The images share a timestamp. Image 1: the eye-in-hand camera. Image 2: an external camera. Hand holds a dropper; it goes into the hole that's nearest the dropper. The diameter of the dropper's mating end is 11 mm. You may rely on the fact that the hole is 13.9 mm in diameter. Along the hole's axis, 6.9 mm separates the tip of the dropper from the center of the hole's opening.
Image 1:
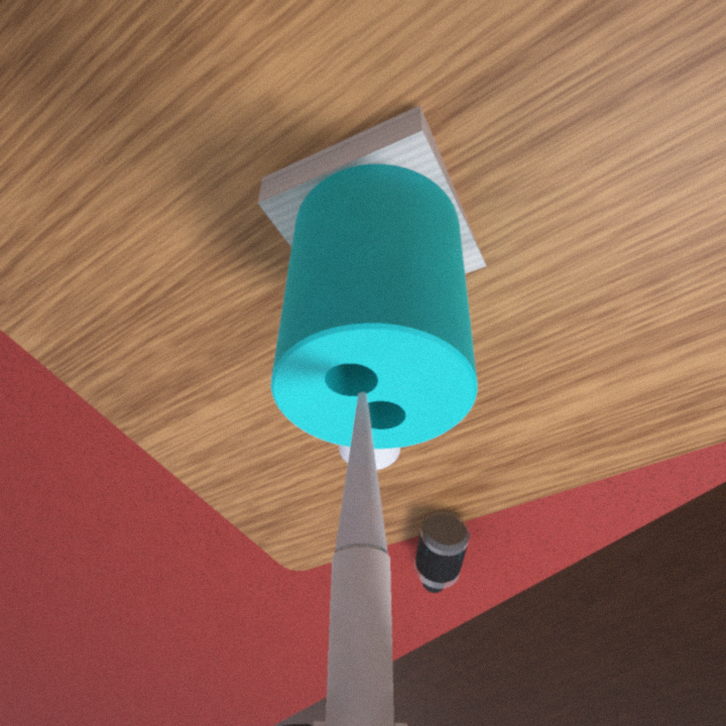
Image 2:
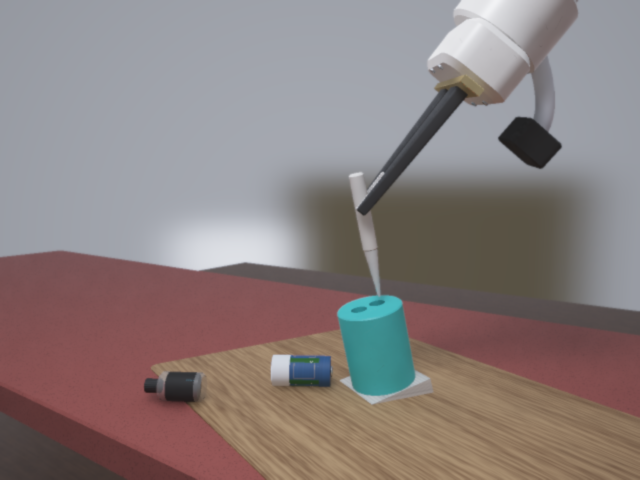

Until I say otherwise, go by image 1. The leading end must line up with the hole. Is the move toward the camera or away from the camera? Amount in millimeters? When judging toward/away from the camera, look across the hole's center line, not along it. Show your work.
Image 1: leading end at [362, 394], hole at [351, 380]
Image 2: leading end at [379, 295], hole at [376, 303]
Let g be the gap along the axis, d the offset away from image 1's camera, and s the offset to the right in image 1
s ≈ 3.0 mm
In image 1 it looks 3.4 mm out along the axis: 0.79 g + 0.61 d - 0.01 s = 3.4
In image 2 it looks 3.2 mm across the axis (right is positive): -1.0 d - 0.03 s = 3.2
Solving: g = 6.9 mm, d = -3.3 mm
Answer: 3.3 mm away
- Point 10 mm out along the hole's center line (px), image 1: [349, 412]
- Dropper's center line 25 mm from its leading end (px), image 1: [361, 485]
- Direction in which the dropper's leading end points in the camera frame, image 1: [0.01, -0.77, 0.64]
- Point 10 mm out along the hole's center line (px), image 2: [374, 291]
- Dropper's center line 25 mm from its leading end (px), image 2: [373, 267]
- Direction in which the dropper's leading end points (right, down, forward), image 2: [0.20, 0.95, 0.23]
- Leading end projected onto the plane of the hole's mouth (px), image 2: [380, 303]
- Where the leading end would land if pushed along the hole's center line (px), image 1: [363, 372]
